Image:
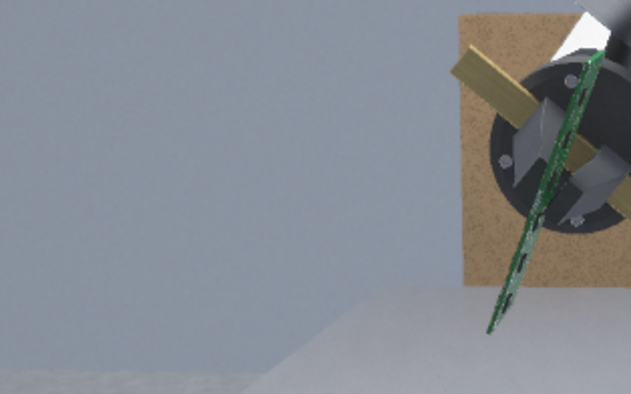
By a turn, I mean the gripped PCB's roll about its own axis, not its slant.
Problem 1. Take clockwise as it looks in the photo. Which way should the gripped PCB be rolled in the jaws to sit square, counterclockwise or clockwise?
Clockwise

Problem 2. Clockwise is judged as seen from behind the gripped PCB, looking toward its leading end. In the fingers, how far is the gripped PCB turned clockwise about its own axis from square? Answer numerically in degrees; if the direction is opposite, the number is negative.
19

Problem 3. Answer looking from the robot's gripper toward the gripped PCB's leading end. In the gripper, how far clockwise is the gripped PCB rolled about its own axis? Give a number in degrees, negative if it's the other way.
19
